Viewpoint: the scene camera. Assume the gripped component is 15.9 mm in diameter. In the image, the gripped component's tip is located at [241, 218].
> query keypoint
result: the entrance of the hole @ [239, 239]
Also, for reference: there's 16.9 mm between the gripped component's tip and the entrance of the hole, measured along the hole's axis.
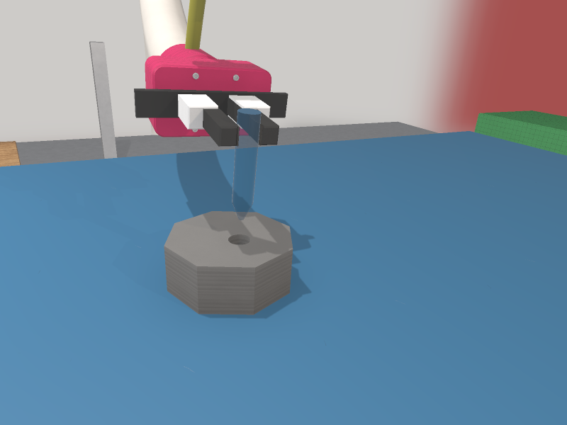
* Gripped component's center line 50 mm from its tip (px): [245, 157]
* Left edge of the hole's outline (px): [228, 239]
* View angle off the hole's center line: 63°
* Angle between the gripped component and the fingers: 90°
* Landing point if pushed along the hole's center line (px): [240, 238]
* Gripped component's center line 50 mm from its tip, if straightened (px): [242, 155]
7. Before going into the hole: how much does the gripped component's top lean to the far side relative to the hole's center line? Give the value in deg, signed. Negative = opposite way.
-5
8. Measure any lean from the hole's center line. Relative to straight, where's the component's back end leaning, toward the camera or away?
It's leaning toward the camera.
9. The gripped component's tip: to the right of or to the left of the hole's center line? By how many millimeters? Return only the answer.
Right, 1.1 mm
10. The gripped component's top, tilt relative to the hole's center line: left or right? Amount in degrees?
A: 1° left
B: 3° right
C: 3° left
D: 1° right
B
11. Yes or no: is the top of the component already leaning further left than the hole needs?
no
